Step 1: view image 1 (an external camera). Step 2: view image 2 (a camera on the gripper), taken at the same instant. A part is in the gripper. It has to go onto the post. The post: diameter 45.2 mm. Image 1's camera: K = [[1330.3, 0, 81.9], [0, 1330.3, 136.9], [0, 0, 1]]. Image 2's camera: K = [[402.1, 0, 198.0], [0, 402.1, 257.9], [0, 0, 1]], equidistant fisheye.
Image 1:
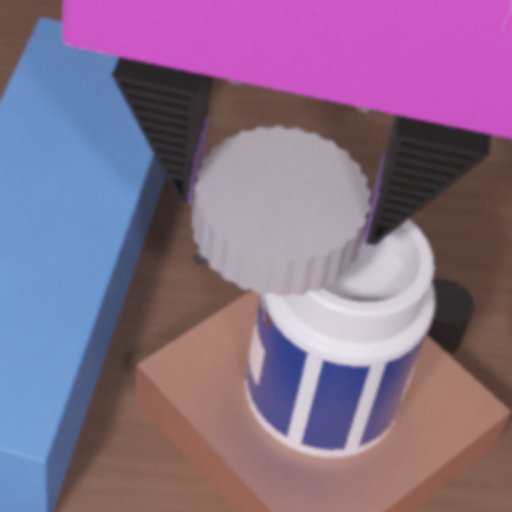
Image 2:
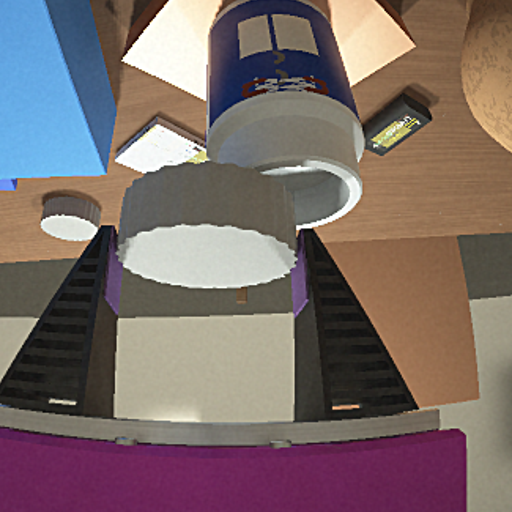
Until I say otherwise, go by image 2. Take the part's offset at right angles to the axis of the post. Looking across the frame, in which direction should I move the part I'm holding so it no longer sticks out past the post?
To the right.
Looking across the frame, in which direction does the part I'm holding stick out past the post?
To the left.
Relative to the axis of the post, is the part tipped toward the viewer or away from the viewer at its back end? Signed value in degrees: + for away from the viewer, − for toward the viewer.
0.6
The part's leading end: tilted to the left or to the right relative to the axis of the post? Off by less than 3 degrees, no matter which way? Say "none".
none
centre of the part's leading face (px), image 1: (276, 227)
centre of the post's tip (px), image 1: (358, 252)
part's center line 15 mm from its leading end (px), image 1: (281, 195)
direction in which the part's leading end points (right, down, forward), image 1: [0.01, 0.67, 0.74]
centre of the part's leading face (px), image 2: (208, 209)
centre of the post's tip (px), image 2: (290, 200)
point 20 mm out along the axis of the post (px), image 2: (296, 261)
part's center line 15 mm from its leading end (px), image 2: (206, 255)
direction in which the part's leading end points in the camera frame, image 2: [0.04, -0.94, 0.35]
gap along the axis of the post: 3.5 mm
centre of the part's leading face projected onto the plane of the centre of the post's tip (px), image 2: (208, 199)
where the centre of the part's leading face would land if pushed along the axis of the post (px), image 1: (275, 234)
